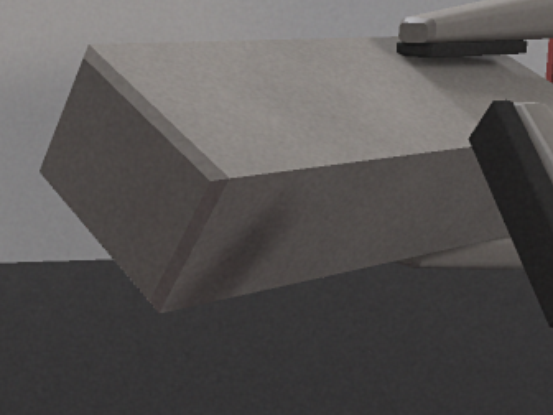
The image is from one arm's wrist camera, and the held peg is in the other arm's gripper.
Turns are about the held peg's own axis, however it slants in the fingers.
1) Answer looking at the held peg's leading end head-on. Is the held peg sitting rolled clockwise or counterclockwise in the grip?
Clockwise
